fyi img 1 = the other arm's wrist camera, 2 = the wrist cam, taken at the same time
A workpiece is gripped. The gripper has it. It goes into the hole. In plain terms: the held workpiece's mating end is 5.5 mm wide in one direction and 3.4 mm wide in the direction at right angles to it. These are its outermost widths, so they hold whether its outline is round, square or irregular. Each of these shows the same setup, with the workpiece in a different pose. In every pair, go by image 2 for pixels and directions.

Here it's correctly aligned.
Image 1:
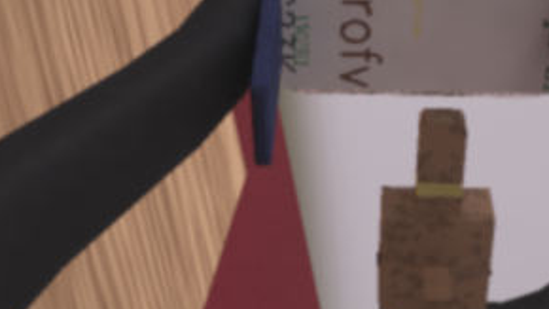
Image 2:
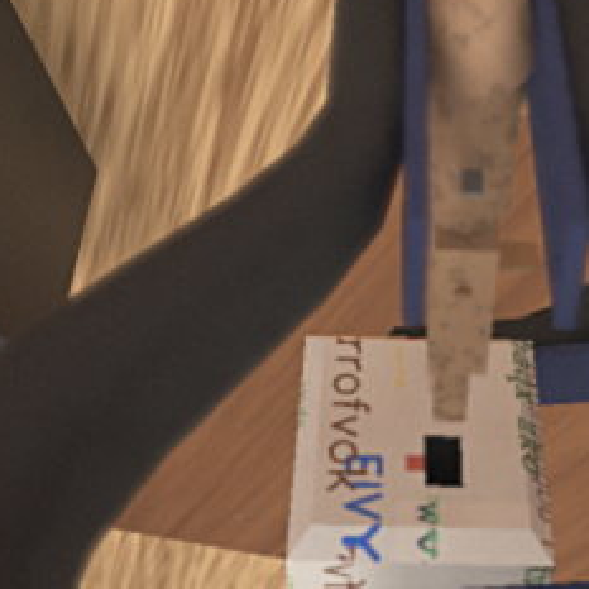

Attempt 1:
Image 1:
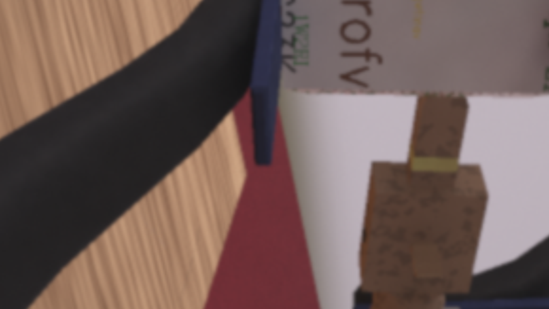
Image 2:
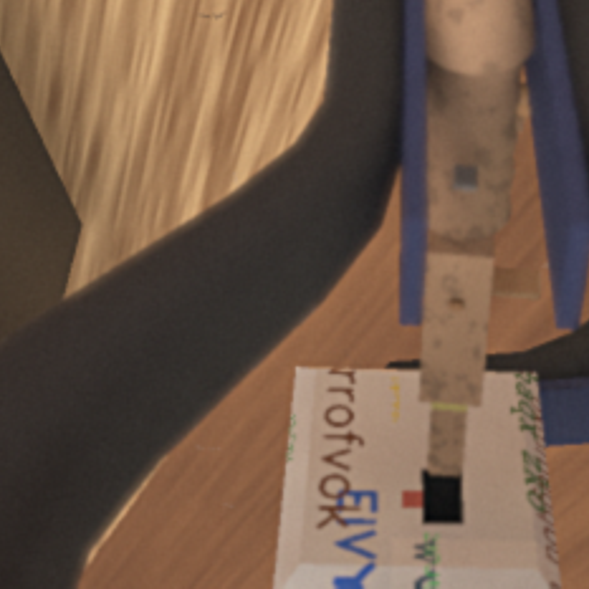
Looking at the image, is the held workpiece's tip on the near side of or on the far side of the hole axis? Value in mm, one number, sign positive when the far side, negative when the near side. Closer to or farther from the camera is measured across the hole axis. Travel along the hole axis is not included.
0.1
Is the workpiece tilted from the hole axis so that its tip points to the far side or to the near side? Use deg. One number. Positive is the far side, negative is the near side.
-5
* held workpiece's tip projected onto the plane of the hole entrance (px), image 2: (442,495)
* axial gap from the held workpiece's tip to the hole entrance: 5.7 mm

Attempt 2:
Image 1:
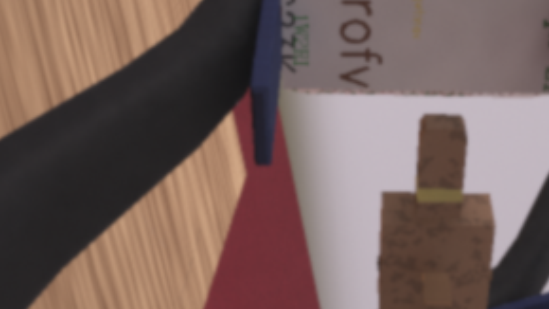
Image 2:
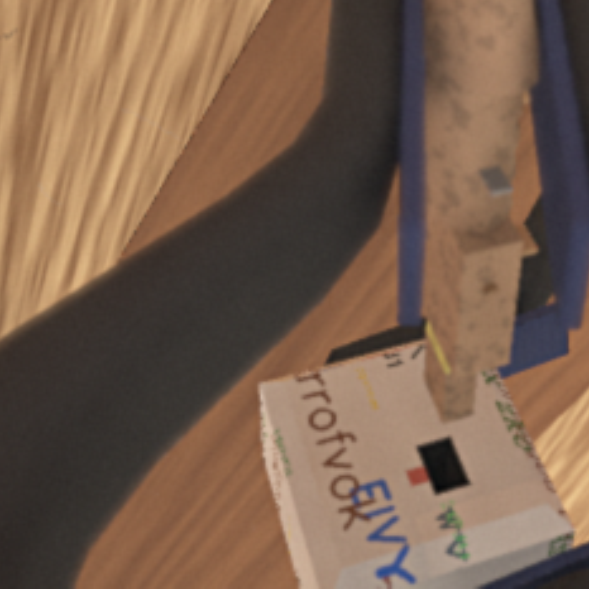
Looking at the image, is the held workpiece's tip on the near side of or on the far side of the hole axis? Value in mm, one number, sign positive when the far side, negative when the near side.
-0.1
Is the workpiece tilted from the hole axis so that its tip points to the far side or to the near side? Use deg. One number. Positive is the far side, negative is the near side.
0
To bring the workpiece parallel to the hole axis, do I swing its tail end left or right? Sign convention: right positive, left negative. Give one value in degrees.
0
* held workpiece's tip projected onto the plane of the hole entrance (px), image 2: (442,465)
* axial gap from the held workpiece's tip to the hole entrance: 10.5 mm

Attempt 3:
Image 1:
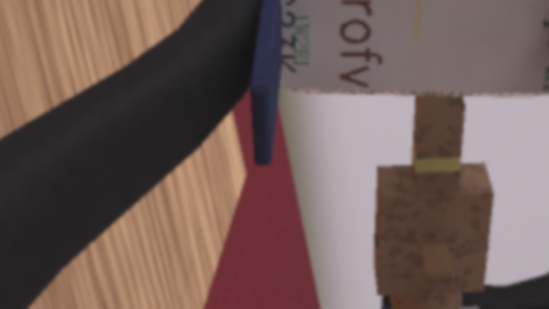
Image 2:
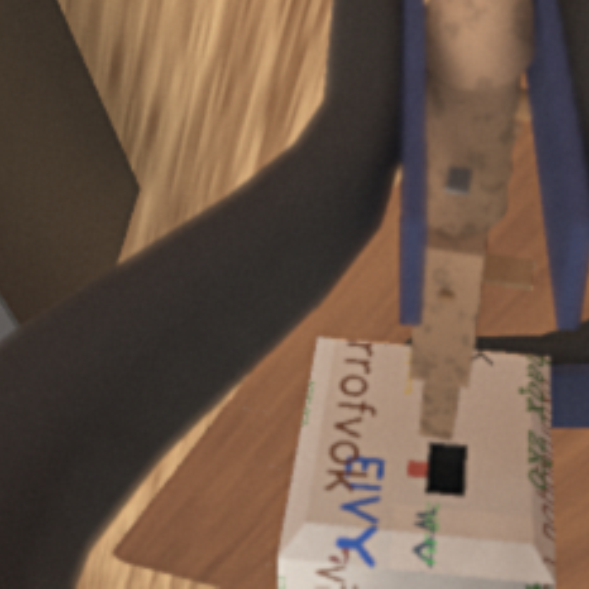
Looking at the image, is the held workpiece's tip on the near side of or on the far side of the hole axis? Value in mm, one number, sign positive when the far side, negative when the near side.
0.4
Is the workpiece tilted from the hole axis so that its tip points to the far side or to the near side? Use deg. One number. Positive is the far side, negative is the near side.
0
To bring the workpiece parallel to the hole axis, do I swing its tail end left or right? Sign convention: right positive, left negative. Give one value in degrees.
-1
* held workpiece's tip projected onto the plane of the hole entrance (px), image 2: (435,464)
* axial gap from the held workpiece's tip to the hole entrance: 6.7 mm

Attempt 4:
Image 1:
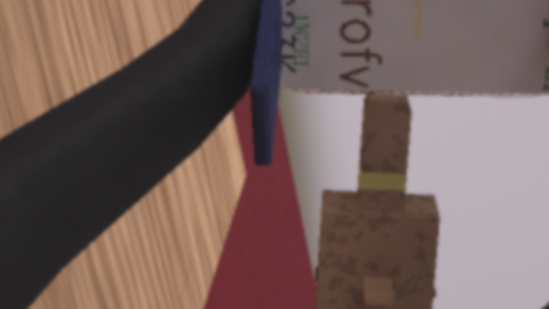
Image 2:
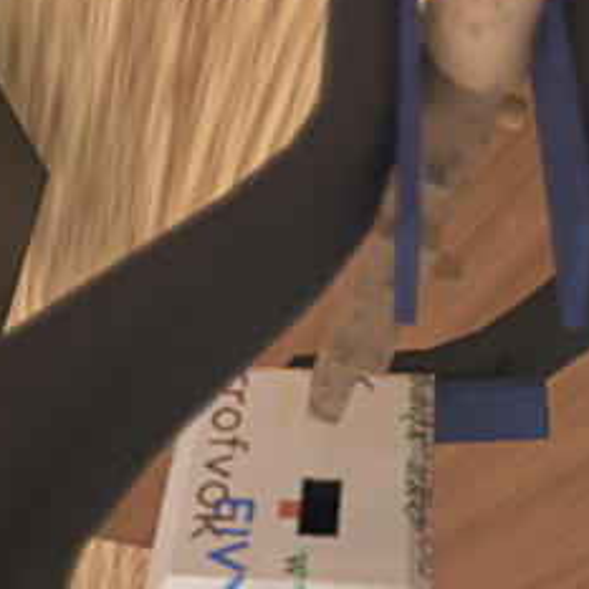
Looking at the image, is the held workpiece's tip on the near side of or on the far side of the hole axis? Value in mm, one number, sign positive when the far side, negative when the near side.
6.6
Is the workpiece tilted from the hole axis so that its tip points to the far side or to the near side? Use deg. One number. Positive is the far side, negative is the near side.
-1
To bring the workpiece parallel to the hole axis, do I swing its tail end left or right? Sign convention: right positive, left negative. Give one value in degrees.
-16
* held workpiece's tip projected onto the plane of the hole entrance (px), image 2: (322,447)
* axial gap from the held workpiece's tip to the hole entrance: 7.2 mm
